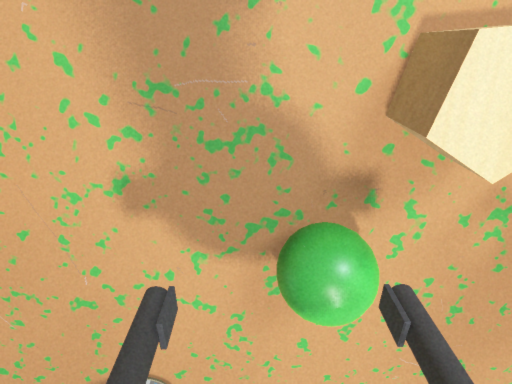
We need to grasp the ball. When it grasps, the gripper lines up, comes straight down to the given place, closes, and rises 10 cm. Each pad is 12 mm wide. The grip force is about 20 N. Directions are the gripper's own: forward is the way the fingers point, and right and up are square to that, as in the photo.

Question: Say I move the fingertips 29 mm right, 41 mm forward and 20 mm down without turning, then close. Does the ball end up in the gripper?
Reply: Yes.
